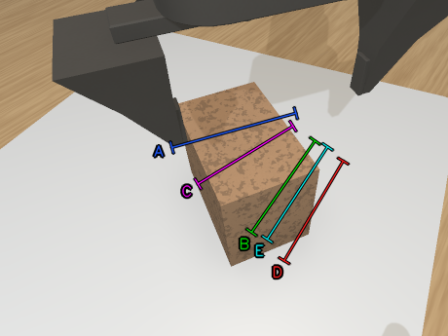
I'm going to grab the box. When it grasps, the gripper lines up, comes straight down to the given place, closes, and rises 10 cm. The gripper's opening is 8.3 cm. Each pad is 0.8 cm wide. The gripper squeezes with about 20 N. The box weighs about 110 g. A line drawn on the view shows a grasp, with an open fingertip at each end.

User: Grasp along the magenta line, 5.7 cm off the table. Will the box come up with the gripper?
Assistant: Yes.
